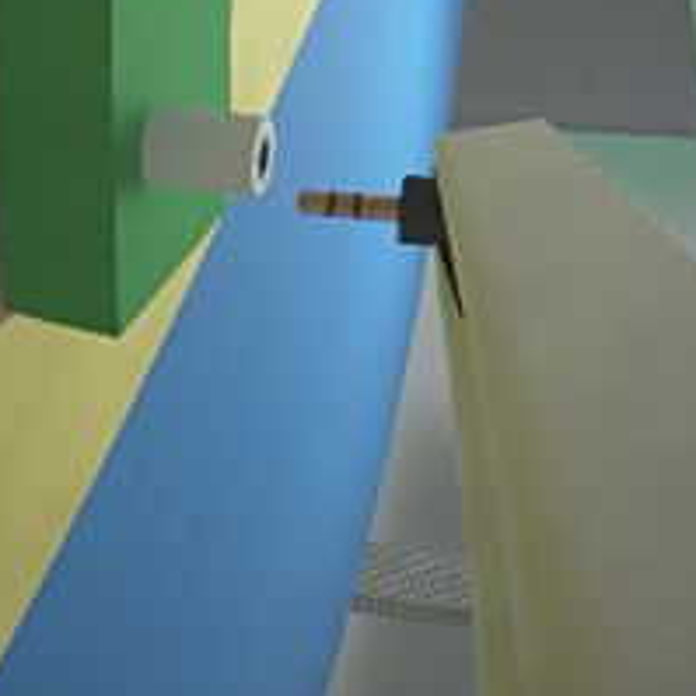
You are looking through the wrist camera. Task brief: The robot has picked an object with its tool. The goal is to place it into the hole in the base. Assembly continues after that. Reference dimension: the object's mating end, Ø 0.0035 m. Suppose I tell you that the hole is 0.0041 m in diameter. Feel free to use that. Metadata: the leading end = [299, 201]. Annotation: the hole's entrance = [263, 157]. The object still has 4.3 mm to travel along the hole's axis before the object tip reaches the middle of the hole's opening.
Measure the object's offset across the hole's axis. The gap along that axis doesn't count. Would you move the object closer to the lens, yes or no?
Yes

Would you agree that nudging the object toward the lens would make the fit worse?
No

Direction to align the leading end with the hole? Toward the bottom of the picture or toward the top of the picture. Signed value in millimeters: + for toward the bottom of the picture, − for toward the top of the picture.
-5.2

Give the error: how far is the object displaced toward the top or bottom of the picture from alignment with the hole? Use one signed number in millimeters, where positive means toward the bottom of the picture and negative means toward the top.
+5.2 mm

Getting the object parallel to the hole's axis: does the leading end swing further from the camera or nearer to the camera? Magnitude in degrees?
Nearer, 1.7°

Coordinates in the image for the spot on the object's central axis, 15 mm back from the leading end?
[409, 210]

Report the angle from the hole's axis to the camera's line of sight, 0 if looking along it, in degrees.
75.7°

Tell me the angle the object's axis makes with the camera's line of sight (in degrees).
76.5°

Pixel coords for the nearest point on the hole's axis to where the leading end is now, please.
[295, 161]
